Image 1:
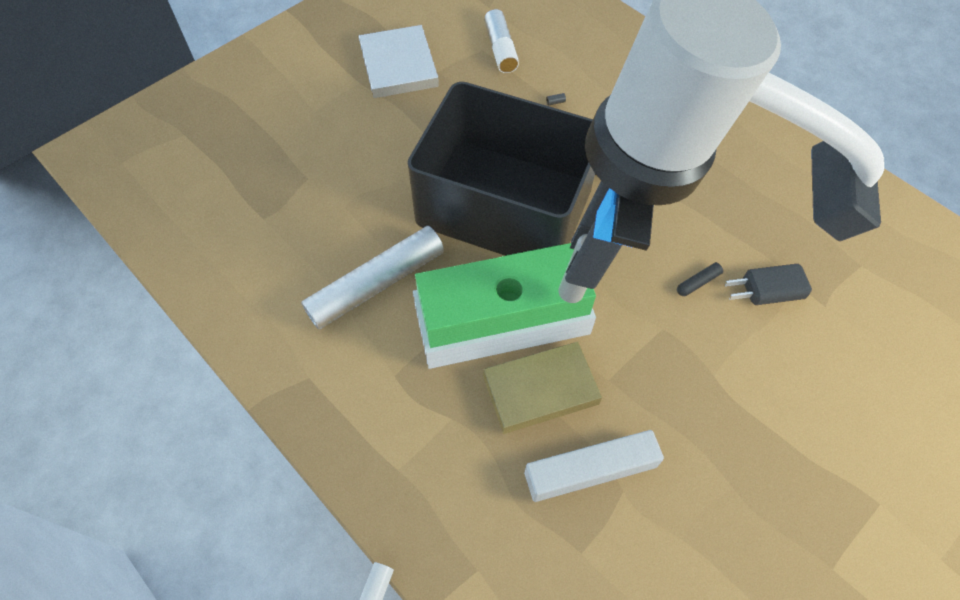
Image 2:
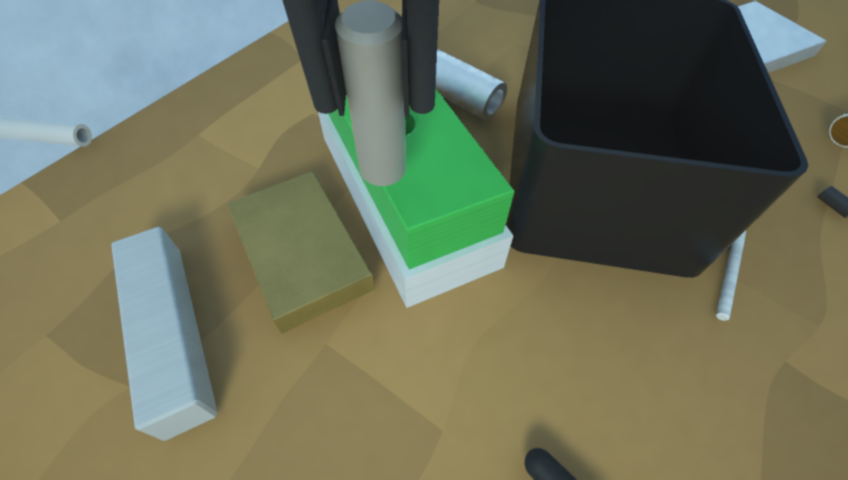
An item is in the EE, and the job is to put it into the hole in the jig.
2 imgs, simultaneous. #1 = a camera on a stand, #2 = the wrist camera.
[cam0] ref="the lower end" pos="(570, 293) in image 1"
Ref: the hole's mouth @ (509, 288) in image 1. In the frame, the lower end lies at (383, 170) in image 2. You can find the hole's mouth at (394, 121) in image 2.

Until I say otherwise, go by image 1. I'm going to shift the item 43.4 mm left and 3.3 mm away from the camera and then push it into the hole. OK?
Not yet. Swing the item's upper end 5 degrees left, pivoting on its lower end. Then make that move, and push it straight in.
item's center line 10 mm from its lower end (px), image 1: (573, 286)
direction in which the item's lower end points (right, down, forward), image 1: [-0.10, 0.48, 0.87]
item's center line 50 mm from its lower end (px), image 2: (372, 60)
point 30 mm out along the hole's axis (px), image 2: (391, 62)
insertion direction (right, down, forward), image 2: [-0.01, 0.57, 0.82]
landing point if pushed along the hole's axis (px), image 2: (385, 191)
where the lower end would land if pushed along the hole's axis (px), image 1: (568, 301)
